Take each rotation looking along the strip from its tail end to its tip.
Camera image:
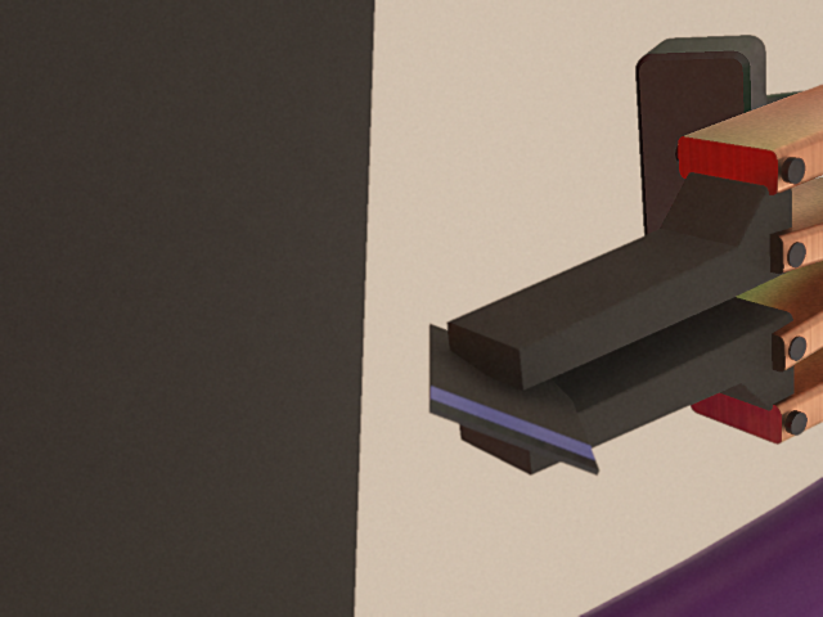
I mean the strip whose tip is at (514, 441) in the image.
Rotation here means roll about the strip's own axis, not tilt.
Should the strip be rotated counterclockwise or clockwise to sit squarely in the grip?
Clockwise

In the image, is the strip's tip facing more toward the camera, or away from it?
Toward

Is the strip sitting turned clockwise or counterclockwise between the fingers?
Counterclockwise
